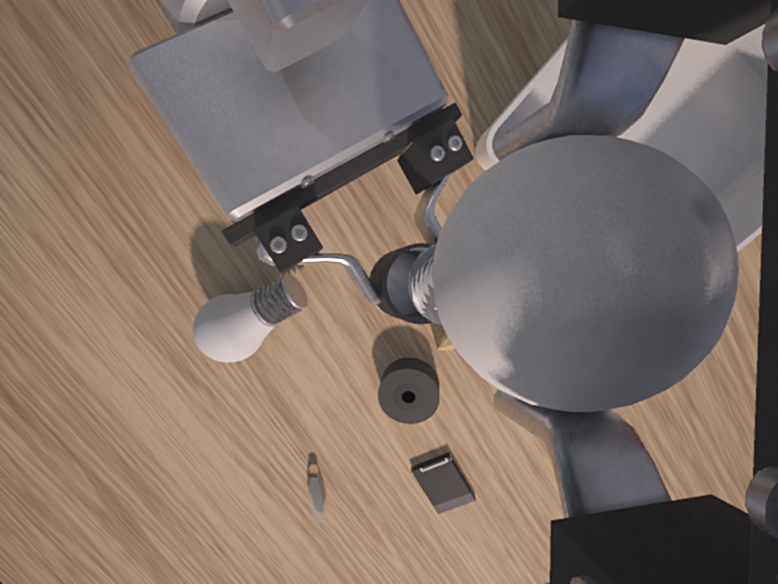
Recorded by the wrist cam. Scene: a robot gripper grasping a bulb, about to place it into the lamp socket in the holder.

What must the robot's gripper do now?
It's lined up and straight, so guide it straight in.
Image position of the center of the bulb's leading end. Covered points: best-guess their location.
[446, 283]
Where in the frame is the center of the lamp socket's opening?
[422, 283]
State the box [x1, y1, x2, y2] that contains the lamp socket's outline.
[387, 247, 455, 319]
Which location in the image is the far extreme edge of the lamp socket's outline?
[455, 283]
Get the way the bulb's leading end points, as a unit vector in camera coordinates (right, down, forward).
[-0.23, 0.01, 0.97]
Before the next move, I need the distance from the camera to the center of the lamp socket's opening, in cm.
14.5 cm
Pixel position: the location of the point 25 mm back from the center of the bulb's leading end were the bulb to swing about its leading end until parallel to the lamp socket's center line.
[483, 283]
